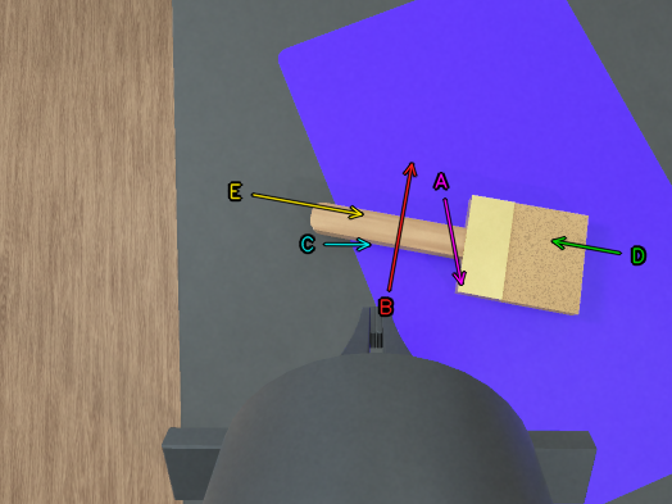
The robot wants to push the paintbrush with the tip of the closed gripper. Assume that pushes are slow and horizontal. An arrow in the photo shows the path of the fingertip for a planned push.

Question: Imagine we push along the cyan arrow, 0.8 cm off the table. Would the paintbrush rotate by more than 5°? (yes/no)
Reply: no
